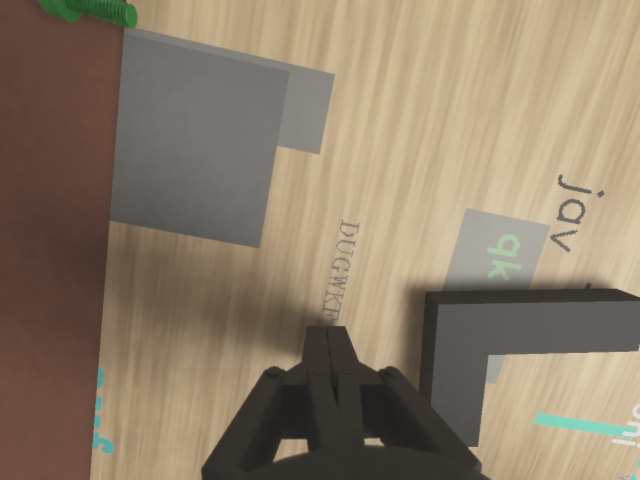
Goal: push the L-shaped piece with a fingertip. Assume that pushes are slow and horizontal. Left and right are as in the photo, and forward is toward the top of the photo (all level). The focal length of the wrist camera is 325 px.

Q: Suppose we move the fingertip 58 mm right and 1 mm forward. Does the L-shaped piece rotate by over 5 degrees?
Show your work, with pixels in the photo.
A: The push goes from (325, 347) to (448, 343).
In the photo, it goes mostly right.
The center of mass is at (501, 345). Projected to the push's height, it's at (498, 342).
The push's line passes through the center of mass.
Pushing right, through the center of mass, slides it with almost no turn.
Answer: No
